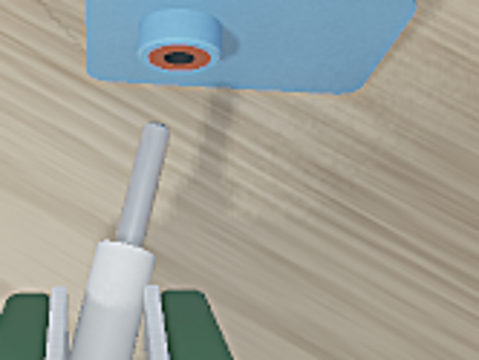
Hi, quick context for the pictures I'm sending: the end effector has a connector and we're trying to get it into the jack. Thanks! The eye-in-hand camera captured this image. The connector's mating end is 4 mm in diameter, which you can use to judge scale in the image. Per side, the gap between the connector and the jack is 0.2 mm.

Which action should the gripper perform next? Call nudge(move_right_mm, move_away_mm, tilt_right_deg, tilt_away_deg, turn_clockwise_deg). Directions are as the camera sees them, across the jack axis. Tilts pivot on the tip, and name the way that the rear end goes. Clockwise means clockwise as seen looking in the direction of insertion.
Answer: nudge(2.6, -1.6, 11, 2, 0)
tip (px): (157, 126)
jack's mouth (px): (179, 58)
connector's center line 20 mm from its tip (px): (123, 266)
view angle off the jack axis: 66°
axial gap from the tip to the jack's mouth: 10 mm
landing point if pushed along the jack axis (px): (160, 62)
